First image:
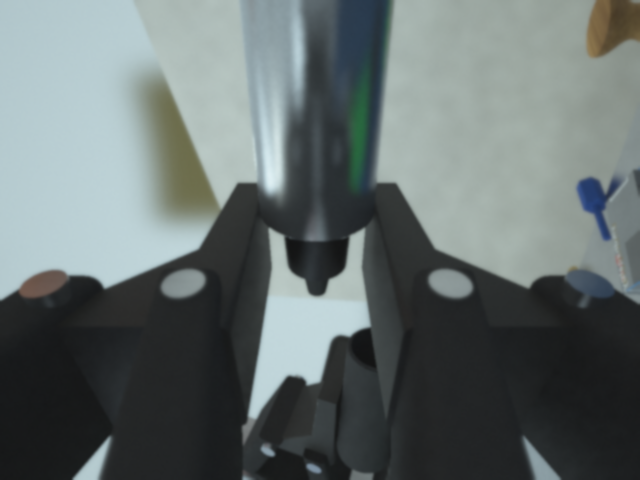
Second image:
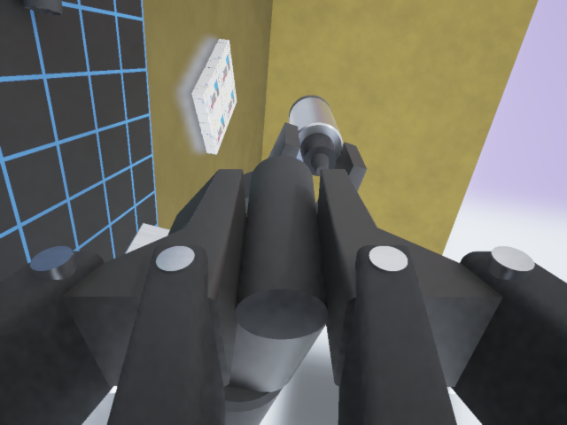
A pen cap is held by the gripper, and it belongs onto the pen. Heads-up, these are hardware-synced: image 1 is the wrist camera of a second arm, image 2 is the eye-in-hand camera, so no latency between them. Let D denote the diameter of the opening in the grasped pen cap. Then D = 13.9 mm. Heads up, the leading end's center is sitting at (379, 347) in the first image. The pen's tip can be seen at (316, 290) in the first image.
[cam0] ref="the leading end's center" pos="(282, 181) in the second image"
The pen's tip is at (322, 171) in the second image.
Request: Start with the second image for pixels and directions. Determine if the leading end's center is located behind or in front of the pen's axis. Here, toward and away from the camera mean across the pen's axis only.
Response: in front
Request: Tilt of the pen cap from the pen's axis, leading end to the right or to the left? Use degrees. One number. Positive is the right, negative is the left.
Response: 1
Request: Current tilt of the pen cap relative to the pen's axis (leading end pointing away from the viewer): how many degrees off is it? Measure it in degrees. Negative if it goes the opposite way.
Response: -7
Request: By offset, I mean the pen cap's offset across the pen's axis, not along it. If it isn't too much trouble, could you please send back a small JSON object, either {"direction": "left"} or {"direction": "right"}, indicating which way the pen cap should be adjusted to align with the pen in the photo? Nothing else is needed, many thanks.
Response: {"direction": "right"}
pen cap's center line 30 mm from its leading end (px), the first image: (366, 427)
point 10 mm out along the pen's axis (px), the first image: (316, 324)
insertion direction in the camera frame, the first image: [0.00, -0.82, -0.58]
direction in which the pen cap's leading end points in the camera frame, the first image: [0.04, -0.88, -0.47]
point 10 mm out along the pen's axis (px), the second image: (325, 186)
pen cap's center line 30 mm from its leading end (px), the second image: (281, 275)
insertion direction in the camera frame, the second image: [0.00, -0.56, 0.83]
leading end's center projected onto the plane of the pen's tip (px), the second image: (281, 145)
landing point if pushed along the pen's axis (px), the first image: (389, 276)
